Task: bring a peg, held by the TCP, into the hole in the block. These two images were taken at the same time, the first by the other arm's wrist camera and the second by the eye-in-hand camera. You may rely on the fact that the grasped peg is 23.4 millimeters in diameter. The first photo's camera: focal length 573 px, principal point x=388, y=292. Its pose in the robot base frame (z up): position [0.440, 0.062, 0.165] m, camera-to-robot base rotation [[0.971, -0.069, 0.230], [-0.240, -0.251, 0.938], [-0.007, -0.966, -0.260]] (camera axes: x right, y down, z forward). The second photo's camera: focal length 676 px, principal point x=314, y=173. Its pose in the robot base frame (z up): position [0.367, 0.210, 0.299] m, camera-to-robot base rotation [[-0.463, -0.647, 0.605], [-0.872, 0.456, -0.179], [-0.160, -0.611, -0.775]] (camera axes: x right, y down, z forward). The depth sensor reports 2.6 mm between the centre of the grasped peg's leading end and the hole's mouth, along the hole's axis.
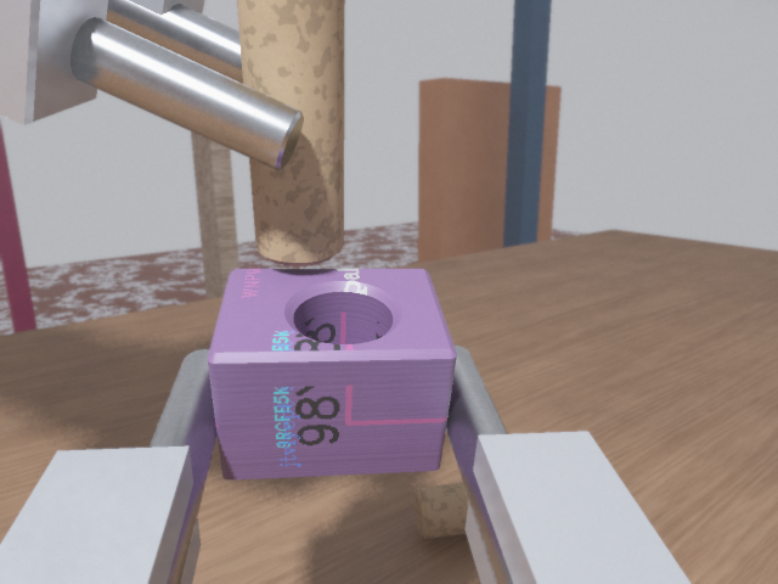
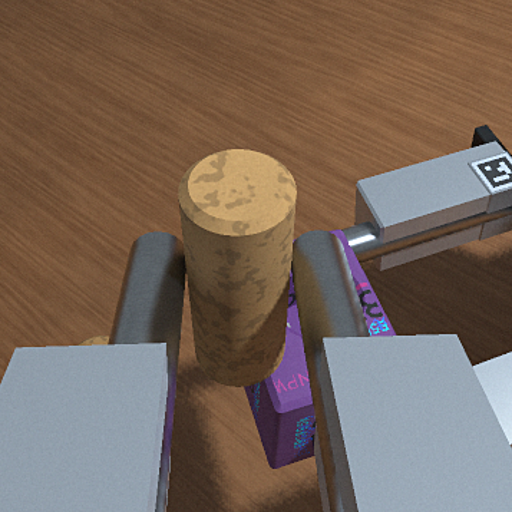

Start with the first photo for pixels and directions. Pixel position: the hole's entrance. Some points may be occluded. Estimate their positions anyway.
x=343, y=310
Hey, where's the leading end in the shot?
x=300, y=250
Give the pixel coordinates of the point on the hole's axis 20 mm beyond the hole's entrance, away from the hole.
x=345, y=232
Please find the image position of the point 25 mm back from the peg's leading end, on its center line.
x=297, y=159
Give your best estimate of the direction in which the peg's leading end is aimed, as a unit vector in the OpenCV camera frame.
[-0.04, 0.87, 0.49]
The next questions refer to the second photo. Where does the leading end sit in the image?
x=240, y=349
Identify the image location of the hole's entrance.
x=317, y=298
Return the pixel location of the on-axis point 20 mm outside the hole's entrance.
x=324, y=255
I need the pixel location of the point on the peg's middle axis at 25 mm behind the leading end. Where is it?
x=239, y=295
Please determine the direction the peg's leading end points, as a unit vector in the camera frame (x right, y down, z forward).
[-0.07, 0.70, 0.71]
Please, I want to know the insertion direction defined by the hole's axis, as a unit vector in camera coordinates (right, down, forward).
[-0.09, 0.71, 0.70]
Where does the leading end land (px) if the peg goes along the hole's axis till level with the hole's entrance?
x=240, y=354
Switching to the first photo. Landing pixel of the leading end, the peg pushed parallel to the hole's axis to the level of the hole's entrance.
x=300, y=258
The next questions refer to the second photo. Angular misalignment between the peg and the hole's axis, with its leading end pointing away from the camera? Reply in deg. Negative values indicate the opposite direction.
1
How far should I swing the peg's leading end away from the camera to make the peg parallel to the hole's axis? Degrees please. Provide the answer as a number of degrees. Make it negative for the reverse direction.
-1
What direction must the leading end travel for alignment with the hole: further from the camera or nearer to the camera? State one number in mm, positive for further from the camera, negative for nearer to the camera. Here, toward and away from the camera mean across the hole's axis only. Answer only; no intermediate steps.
20.1
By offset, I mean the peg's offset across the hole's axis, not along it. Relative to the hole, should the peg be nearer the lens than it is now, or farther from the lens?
Farther
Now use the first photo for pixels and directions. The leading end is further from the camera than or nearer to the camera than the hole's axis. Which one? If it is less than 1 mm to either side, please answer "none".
further
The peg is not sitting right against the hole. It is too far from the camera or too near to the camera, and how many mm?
Too far from the camera, by 26.1 mm.
